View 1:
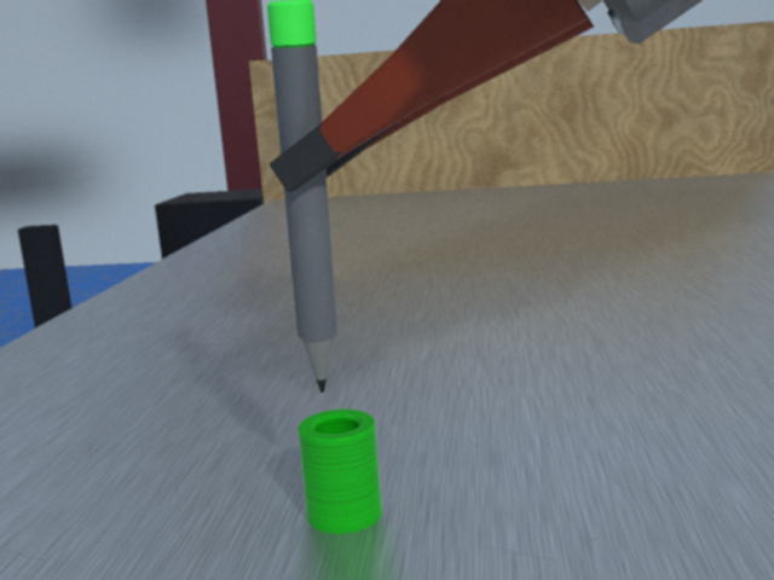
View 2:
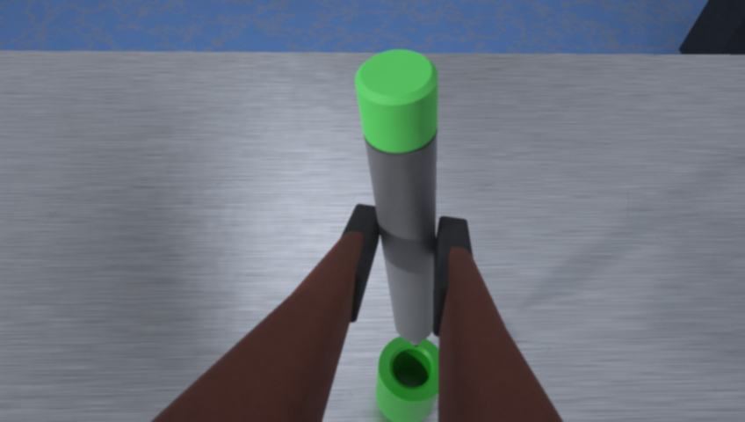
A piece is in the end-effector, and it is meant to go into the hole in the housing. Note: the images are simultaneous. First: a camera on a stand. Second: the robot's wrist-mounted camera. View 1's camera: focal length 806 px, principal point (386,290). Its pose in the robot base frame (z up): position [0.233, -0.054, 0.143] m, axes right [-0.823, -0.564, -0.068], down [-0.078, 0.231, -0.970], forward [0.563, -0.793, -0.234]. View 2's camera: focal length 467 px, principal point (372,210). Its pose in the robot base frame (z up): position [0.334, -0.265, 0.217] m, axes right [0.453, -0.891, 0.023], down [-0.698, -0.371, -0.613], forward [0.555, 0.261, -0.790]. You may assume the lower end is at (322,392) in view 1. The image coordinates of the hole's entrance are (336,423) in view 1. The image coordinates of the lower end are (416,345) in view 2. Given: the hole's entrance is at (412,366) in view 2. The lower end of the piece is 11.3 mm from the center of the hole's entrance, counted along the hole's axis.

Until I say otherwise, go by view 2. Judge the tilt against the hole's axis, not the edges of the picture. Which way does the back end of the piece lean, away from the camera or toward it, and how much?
Toward the camera, 4.3 degrees.

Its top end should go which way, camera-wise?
Away from the camera.

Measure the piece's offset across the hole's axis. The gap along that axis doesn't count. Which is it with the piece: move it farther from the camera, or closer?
Move it closer to the camera, 4.2 mm.

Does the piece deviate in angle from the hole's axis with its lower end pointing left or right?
right

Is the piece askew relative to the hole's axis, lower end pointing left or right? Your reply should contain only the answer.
right
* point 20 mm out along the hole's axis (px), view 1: (331,368)
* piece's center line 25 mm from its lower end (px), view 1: (316,325)
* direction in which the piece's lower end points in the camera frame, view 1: [0.04, 0.93, 0.36]
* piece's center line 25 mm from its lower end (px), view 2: (414,319)
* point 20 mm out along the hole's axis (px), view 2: (417,347)
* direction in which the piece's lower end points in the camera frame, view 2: [0.10, 0.58, 0.81]
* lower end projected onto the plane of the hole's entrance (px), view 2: (413,356)
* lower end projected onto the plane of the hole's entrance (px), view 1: (325,422)

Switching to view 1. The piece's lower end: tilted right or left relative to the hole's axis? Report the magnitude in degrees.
0.6 deg left
